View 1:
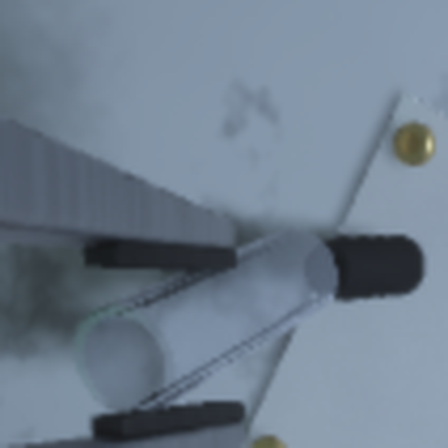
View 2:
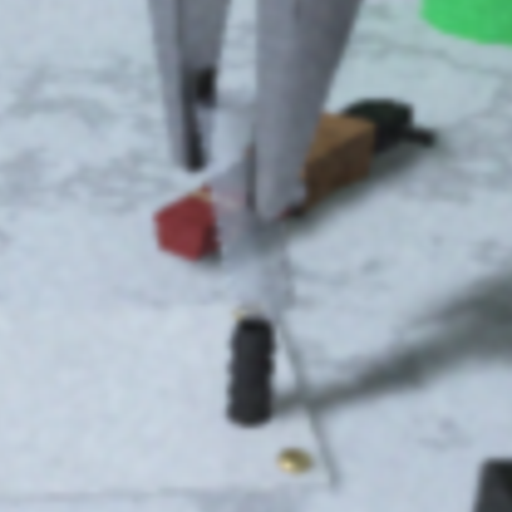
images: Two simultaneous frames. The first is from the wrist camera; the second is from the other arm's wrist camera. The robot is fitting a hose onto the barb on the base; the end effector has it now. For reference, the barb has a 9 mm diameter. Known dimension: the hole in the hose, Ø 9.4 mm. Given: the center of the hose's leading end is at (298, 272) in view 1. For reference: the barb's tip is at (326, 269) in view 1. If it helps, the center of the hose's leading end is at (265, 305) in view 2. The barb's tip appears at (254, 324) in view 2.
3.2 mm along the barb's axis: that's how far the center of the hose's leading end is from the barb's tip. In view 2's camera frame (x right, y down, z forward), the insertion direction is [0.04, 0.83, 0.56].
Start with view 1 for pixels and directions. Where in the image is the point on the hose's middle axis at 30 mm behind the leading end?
(174, 336)

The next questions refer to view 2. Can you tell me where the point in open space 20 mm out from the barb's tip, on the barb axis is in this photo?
(261, 225)

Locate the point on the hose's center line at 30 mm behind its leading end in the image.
(237, 150)

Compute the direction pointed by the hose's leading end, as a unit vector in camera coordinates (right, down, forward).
[0.24, 0.86, 0.45]

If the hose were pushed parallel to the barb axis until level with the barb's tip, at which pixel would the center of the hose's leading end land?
(264, 320)

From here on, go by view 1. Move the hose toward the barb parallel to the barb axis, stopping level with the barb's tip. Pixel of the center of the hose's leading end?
(311, 271)

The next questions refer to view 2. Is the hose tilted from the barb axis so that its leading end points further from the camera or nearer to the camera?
Nearer

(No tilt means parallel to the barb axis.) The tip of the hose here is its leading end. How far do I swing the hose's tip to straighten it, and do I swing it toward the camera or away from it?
4°, away from the camera

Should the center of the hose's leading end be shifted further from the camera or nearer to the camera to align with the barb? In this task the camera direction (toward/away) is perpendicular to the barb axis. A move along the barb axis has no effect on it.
Nearer

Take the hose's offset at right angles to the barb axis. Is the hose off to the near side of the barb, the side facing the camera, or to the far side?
far

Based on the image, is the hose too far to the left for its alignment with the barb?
No

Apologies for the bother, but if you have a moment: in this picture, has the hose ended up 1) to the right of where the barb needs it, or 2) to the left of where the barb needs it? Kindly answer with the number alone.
1

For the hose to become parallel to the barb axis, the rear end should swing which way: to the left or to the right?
Right

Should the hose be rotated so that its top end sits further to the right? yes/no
yes
